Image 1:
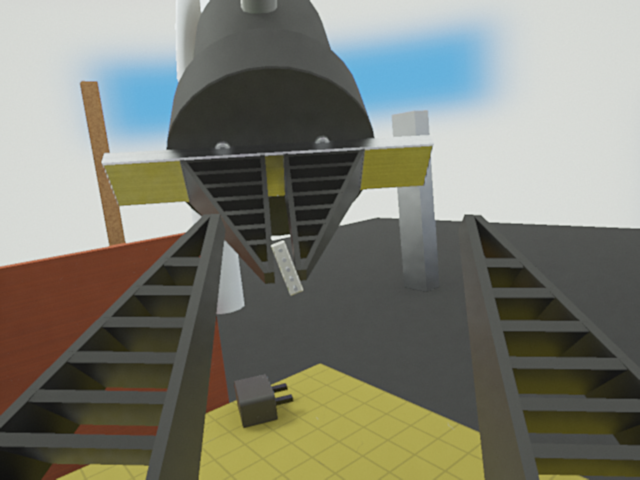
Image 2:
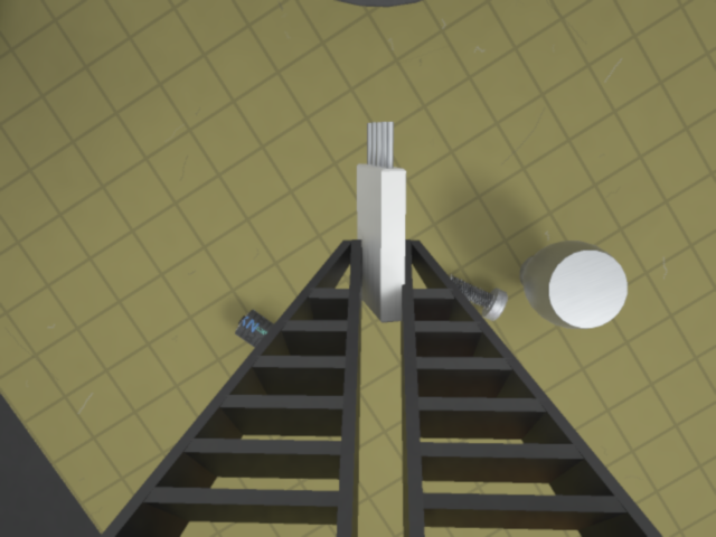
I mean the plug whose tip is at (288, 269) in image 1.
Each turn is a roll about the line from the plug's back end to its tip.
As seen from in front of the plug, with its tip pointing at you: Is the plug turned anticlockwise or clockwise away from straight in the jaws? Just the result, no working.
Anticlockwise
